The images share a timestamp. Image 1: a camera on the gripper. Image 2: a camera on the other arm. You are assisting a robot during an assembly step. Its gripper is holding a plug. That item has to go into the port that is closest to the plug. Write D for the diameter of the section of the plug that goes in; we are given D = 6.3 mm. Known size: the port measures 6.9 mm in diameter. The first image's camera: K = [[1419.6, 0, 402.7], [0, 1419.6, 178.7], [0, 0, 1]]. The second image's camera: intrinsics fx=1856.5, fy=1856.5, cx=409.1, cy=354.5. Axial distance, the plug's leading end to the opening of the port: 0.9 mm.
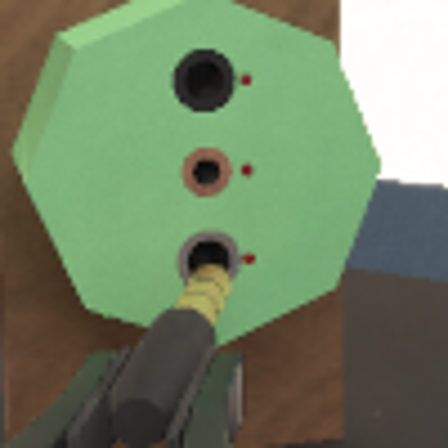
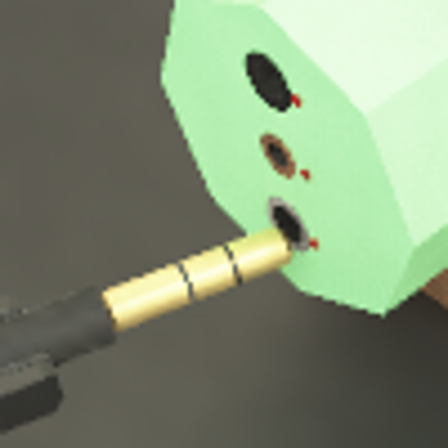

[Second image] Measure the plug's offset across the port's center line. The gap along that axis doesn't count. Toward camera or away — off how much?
2 mm away from the camera.
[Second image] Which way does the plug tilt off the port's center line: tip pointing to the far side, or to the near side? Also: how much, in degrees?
Near side, 12.7°
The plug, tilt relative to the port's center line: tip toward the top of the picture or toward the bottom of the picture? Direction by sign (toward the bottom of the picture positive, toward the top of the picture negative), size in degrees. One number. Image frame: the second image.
+13.7
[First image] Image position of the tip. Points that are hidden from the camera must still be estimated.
(211, 283)
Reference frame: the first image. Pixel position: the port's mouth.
(209, 261)
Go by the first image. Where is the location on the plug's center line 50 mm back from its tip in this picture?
(156, 388)
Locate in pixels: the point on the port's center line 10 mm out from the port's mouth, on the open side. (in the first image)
(222, 275)
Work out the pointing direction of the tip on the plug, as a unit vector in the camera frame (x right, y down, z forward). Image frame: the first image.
[0.00, -0.18, 0.98]
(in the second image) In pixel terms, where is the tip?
(286, 243)
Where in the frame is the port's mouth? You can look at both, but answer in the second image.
(287, 224)
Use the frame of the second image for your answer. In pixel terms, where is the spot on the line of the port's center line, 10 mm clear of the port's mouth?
(239, 258)
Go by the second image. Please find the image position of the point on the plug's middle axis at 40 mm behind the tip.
(41, 338)
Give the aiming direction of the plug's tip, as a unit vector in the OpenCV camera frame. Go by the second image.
[0.89, -0.37, 0.26]
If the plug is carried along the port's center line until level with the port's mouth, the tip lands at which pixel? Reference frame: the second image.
(290, 240)
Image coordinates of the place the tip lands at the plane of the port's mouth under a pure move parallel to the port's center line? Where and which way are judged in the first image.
(210, 282)
